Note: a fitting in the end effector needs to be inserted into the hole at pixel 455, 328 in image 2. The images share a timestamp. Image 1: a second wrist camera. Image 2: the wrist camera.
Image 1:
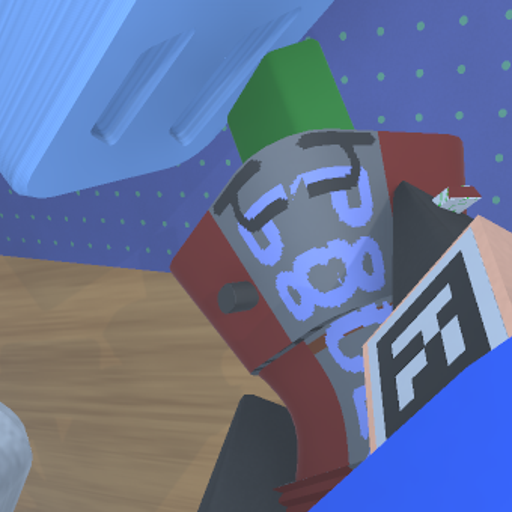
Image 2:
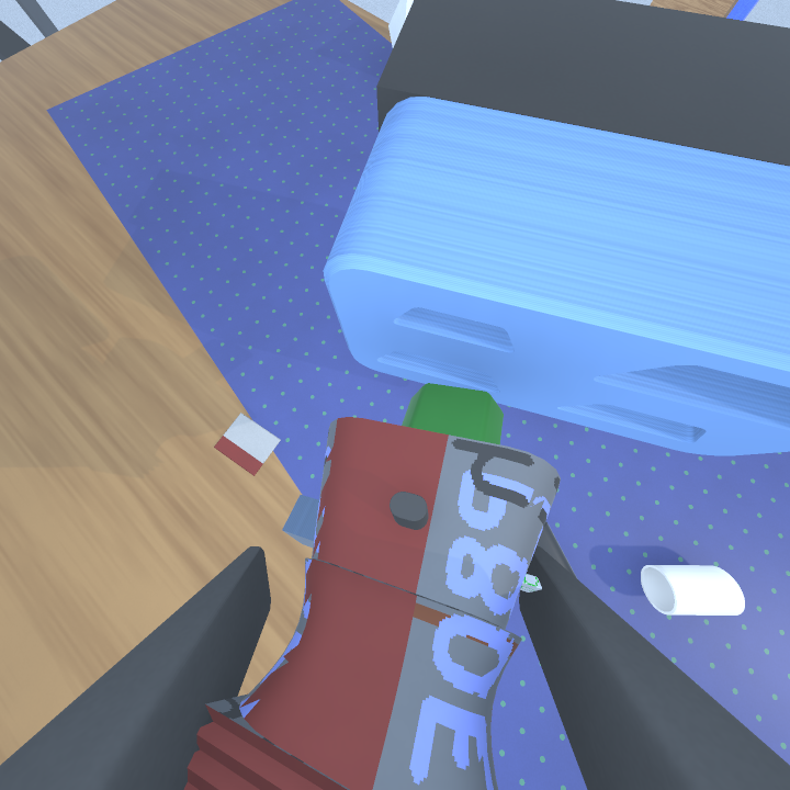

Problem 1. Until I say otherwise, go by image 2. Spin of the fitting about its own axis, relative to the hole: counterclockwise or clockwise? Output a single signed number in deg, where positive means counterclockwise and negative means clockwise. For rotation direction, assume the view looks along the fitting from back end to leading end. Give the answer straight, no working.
14

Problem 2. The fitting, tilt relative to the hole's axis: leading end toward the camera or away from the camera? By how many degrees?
21° away

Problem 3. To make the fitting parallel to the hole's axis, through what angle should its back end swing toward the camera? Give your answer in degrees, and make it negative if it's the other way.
-21

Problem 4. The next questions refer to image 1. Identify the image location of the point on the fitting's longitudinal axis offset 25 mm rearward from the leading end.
[306, 202]

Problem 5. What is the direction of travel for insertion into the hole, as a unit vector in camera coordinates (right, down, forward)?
[-0.58, -0.81, -0.06]

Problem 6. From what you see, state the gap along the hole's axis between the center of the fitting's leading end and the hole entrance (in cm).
0.6

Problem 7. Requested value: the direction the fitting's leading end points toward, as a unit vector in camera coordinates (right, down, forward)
[-0.33, -0.93, 0.18]

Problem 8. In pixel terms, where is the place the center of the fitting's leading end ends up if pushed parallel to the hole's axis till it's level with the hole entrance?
[243, 60]

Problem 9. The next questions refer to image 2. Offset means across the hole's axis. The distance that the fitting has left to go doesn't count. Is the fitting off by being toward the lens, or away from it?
Away from the lens, 26 mm.

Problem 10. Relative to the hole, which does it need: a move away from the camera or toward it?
toward

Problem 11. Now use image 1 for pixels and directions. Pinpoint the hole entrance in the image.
[134, 93]

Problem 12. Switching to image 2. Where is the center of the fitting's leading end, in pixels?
[456, 396]

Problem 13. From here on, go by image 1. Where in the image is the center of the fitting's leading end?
[262, 88]

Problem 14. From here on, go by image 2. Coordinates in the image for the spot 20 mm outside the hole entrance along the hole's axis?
[434, 415]

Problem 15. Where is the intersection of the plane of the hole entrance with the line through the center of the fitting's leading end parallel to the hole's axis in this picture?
[460, 376]

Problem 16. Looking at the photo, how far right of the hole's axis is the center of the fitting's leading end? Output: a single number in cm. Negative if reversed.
0.4

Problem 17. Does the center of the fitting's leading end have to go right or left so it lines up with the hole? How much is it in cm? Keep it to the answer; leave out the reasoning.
0.4 cm left
